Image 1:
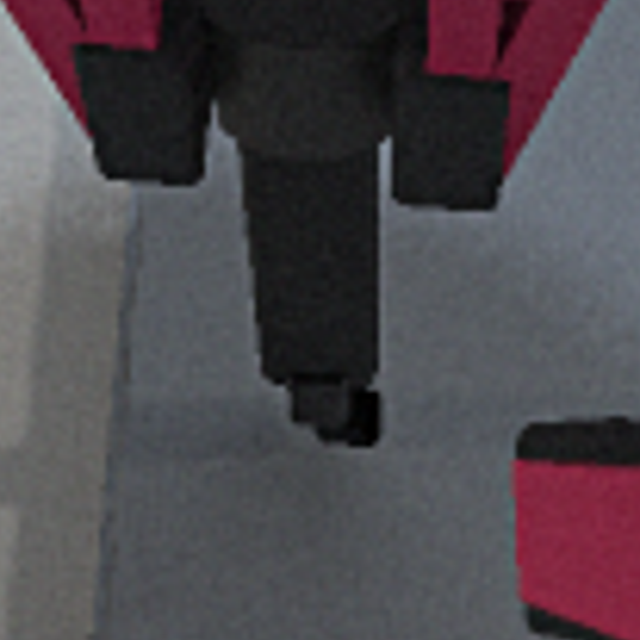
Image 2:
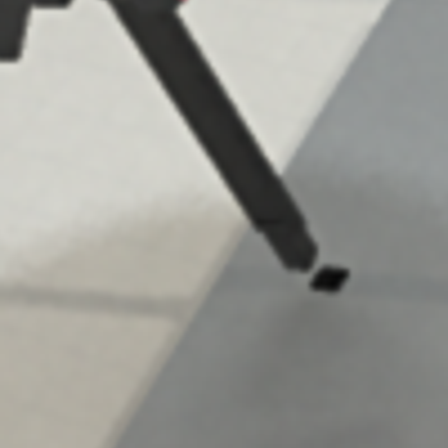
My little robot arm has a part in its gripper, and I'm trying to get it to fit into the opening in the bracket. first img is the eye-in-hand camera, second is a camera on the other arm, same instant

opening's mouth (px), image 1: (348, 415)
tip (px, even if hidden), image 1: (321, 402)
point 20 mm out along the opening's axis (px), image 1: (387, 279)
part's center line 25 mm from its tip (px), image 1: (315, 280)
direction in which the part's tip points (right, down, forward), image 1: [-0.01, 0.32, 0.95]
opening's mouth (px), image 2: (329, 279)
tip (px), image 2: (304, 262)
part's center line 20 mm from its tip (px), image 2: (241, 163)
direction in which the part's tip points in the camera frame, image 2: [0.32, 0.63, 0.70]
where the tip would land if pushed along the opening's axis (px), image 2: (310, 282)
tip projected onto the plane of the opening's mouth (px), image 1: (314, 425)
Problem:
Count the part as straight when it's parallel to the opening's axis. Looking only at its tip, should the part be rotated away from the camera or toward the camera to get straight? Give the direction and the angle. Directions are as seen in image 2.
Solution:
Toward the camera, 3.6°
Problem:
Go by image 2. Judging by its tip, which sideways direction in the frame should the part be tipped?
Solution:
Left
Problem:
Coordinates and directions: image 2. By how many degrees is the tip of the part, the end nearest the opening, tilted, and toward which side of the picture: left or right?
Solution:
11.2° to the right
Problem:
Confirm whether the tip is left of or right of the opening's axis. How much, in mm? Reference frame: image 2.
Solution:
left, 2.5 mm
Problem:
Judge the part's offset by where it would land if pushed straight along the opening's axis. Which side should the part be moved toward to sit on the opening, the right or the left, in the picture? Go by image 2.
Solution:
right
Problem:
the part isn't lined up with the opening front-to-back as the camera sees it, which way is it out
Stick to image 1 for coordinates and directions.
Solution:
forward, toward the camera
